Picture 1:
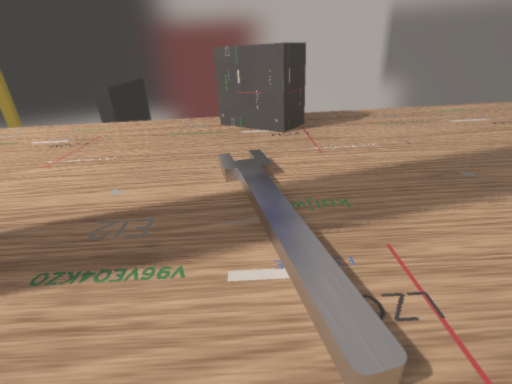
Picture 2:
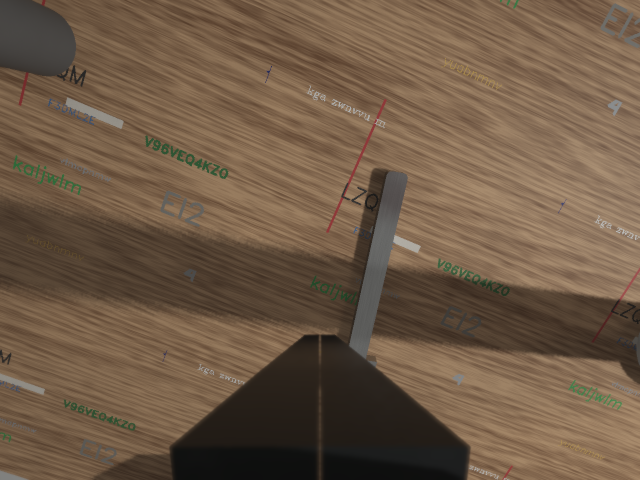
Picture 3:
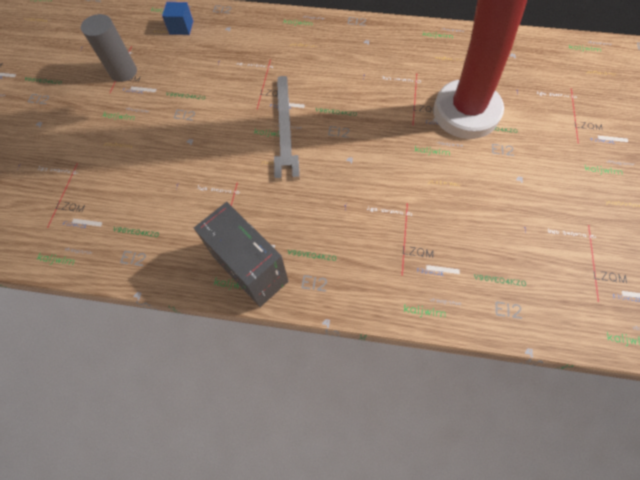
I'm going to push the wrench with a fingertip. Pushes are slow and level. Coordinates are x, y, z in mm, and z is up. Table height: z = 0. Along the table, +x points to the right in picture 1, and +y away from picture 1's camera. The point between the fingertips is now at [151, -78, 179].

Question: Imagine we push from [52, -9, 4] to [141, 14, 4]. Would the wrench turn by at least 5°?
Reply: Yes.
